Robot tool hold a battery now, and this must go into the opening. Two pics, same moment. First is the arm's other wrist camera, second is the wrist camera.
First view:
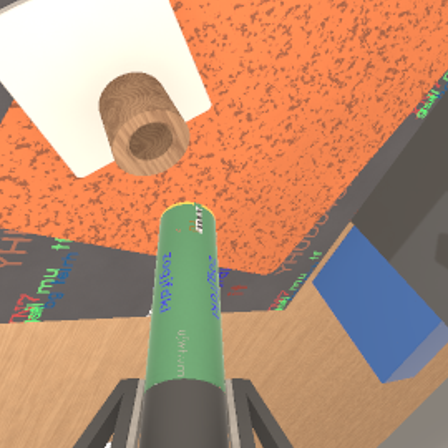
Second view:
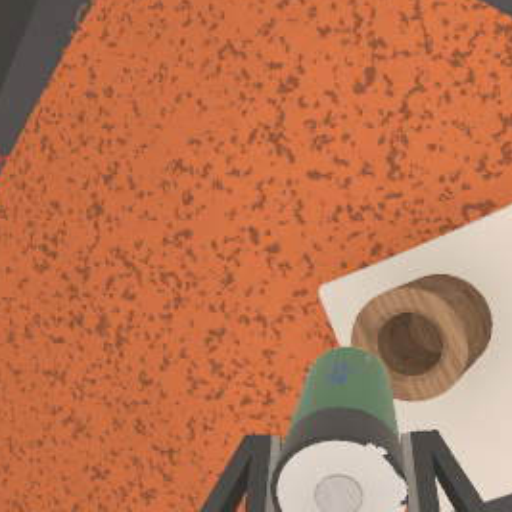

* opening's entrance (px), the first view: [152, 144]
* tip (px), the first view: [187, 220]
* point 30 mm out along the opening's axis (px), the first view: [174, 191]
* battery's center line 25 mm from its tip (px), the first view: [186, 291]
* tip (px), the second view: [348, 384]
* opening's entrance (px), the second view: [408, 345]
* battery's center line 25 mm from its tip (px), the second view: [345, 415]
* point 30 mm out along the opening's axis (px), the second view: [370, 369]
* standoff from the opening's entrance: 44.5 mm
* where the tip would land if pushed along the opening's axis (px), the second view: [408, 345]
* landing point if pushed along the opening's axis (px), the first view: [152, 144]
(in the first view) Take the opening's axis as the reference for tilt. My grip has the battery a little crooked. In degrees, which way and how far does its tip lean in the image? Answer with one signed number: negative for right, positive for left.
-20°
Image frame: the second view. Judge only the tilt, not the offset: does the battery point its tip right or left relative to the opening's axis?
left
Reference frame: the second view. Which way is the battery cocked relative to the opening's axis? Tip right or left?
left
